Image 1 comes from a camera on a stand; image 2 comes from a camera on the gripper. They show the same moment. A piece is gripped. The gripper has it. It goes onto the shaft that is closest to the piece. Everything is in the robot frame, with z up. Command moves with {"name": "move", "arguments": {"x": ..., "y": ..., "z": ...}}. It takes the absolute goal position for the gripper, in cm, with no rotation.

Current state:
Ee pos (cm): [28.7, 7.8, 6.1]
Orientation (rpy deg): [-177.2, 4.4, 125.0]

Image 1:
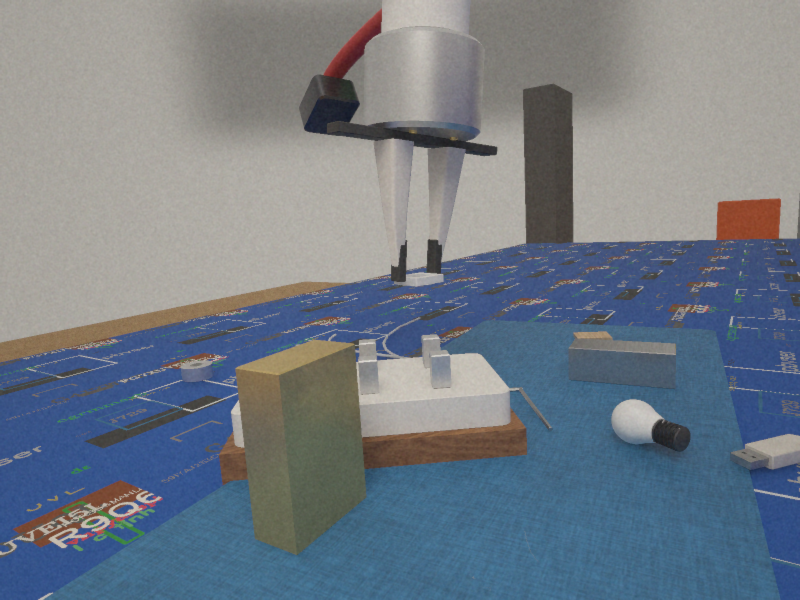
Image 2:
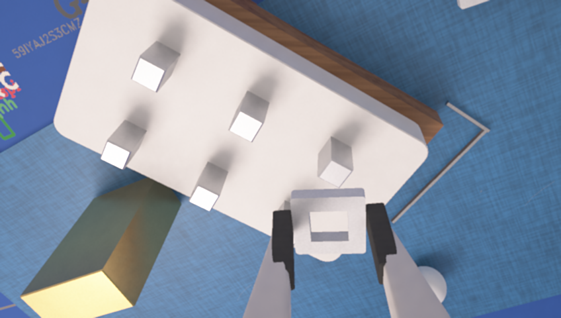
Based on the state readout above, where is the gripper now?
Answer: [28.7, 7.8, 6.1]

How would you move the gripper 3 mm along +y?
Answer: {"name": "move", "arguments": {"x": 28.7, "y": 8.1, "z": 6.1}}

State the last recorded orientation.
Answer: [-177.2, 4.4, 125.0]

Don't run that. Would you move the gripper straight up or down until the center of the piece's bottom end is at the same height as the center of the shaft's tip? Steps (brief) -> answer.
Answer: Now at [28.7, 7.8, 6.1]
Move by [0.0, 0.0, -3.6]
x: 28.7 + 0.0 = 28.7
y: 7.8 + 0.0 = 7.8
z: 6.1 - 3.6 = 2.5
Answer: {"name": "move", "arguments": {"x": 28.7, "y": 7.8, "z": 2.5}}
